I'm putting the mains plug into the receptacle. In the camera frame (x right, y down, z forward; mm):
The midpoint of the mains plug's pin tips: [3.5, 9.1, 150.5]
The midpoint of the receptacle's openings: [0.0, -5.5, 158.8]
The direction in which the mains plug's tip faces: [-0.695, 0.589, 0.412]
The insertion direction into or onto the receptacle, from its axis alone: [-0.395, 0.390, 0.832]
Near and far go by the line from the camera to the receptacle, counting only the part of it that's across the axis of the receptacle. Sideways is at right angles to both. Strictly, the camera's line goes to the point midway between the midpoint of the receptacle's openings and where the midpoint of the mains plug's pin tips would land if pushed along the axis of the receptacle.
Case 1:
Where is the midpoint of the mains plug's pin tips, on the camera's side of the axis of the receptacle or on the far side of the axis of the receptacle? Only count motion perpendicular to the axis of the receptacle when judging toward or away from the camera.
camera's side
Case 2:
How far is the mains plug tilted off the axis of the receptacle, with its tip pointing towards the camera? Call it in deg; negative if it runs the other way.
32
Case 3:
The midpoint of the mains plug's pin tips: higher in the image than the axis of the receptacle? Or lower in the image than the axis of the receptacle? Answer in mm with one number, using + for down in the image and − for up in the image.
13
